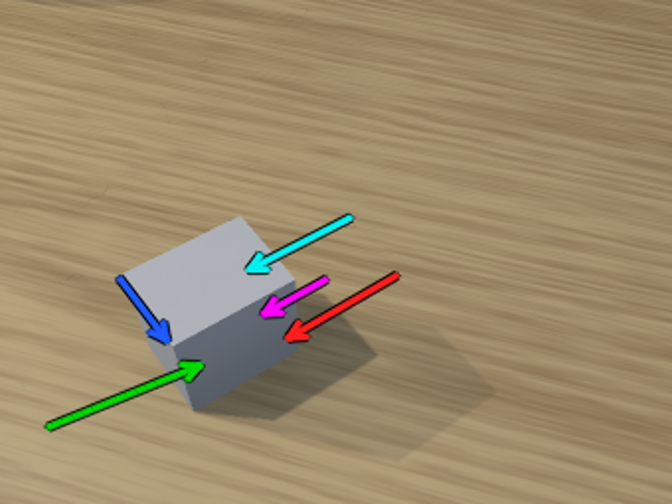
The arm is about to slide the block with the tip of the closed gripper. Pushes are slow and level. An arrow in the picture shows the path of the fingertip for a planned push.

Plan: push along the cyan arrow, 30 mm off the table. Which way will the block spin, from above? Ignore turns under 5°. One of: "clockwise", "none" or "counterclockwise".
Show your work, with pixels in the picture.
The push goes from (349, 217) to (249, 269).
In the picture, it goes mostly left.
The center of mass is at (216, 314). Projected to the push's height, it's at (211, 287).
The push's line passes through the center of mass.
Pushing left, through the center of mass, slides it with almost no turn.
Answer: none
